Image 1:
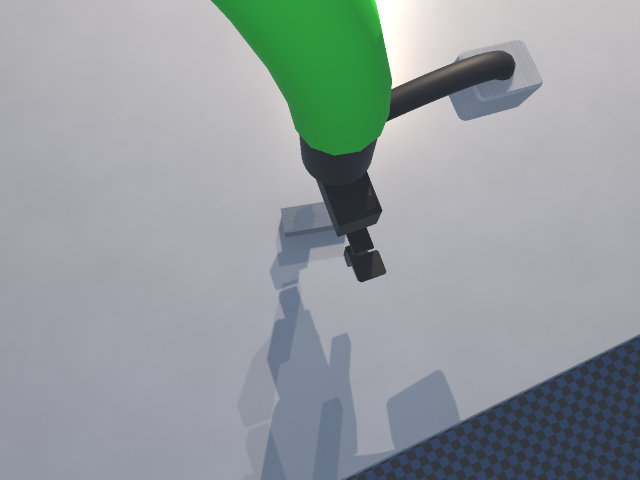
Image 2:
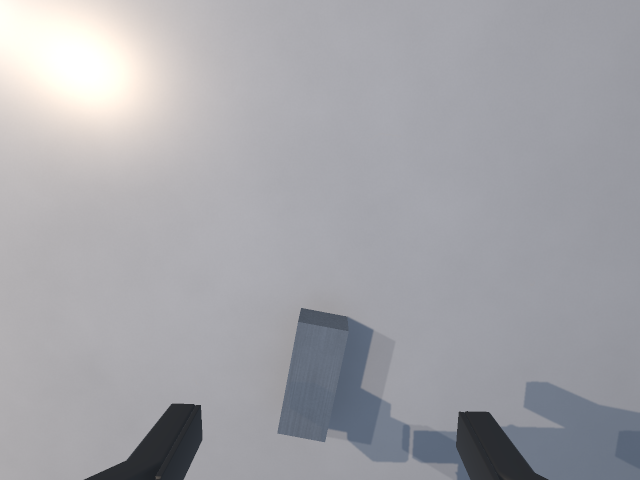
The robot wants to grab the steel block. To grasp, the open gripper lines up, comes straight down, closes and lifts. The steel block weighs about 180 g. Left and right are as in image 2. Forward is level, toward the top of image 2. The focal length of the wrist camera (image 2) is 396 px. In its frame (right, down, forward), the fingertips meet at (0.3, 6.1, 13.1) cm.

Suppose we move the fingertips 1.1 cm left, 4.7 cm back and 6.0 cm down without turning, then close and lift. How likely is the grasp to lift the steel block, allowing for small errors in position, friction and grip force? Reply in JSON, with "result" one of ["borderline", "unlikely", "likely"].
{"result": "borderline"}

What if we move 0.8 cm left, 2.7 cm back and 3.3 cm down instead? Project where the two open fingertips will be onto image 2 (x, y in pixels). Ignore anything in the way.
(211, 429) and (409, 435)

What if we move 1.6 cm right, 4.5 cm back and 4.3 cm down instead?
(271, 450) and (455, 455)

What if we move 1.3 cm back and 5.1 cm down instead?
(238, 376) and (420, 381)

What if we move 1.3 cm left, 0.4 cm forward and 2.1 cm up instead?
(131, 458) and (435, 467)
